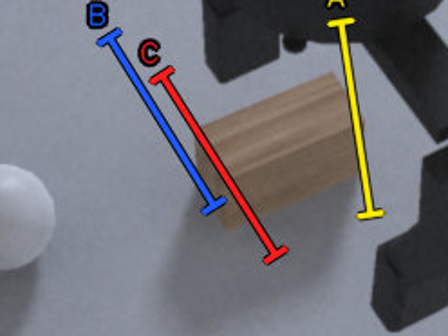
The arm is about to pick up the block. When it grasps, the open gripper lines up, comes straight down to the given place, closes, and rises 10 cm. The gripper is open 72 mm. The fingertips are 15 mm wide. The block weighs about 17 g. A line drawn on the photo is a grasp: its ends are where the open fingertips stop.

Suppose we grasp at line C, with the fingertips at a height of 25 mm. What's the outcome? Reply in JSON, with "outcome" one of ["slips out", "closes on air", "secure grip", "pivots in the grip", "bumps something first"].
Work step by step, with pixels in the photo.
Open fingertips: (161, 75) and (275, 255)
Way in: clear.
The fingers overlap it by 4 mm from their tips.
Width at the pads: 20 mm
Once gripped, the pads press on it head-on.
Weight: about 17 g
Center of mass: (279, 152), 20 mm horizontally from the middle of where it's gripped
The pads can hold that.
Answer: {"outcome": "secure grip"}
